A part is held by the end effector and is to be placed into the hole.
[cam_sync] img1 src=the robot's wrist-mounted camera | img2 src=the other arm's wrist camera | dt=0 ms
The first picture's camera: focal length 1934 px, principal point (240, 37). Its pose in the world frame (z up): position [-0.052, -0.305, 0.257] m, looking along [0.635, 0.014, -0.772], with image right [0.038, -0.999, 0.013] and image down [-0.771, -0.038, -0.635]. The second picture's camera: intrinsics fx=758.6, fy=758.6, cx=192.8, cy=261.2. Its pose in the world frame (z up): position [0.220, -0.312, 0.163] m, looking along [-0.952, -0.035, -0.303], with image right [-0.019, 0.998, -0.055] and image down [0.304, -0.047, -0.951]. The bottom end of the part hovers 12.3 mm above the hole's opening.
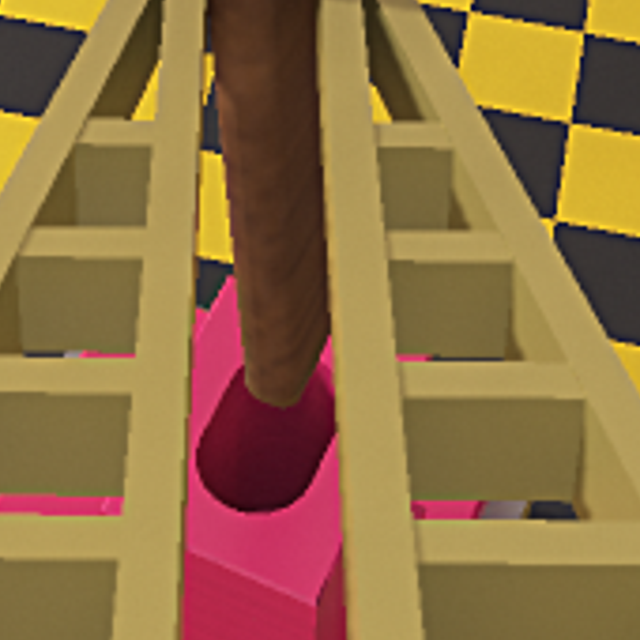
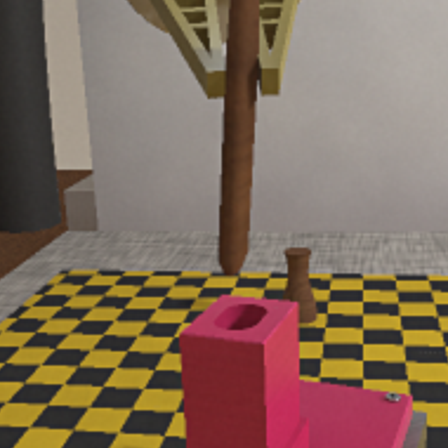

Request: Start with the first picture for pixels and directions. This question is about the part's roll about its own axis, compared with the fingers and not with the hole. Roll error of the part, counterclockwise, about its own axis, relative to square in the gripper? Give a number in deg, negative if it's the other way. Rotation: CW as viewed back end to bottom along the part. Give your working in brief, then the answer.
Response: Across its bottom, its midline runs from (276, 370) to (308, 381)
Square in the fingers, that would run from (274, 376) to (309, 375)
So it's rolled about 24° clockwise
Answer: -24
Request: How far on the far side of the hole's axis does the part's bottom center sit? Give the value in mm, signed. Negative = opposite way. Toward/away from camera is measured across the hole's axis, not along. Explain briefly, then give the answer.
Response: The first picture: bottom at (292, 376), hole at (270, 429)
The second picture: bottom at (232, 270), hole at (241, 316)
Let g be the gap along the axis, d the offset away from the first picture's camera, and s the offset to the right in the first picture
s ≈ 1.7 mm
In the first picture it looks 4.9 mm out along the axis: 0.47 g + 0.88 d - 0.01 s = 4.9
In the second picture it looks 11.8 mm out along the axis: 0.93 g - 0.37 d = 11.8
Solving: g = 12.3 mm, d = -1.0 mm
Answer: -1.0
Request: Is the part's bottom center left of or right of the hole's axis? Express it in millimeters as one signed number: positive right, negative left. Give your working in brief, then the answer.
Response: Bottom at (292, 376), hole at (270, 429)
Gap along the axis ≈ 12.3 mm
Pushed straight in, it lands at (287, 440)
Its miss has a component of 17.7 px right
Scale that way ≈ 10.41 px/mm
Offset = 17.7 / 10.41 = 1.7 mm
Answer: 1.7
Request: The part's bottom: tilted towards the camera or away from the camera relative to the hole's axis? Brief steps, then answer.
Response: If it were straight, the part would be seen about 30° from end-on
It's seen about 35° from end-on
Its back end leans 35 - 30 = 5° away from the camera, so its bottom points towards the camera
Answer: towards
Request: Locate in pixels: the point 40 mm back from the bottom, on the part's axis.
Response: (269, 69)
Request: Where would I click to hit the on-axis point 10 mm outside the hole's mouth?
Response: (273, 377)
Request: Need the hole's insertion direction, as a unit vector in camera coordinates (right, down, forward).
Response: [-0.01, 0.64, 0.77]
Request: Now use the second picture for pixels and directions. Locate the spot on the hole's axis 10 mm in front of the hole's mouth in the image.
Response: (239, 280)
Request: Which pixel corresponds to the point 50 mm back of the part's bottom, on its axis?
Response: (241, 70)
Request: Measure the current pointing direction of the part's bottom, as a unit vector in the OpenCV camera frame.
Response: [-0.02, 0.92, 0.40]
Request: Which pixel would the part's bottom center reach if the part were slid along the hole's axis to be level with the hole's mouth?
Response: (234, 315)
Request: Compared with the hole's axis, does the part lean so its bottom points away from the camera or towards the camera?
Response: away
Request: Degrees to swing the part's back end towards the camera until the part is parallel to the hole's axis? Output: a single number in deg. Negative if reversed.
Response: -6
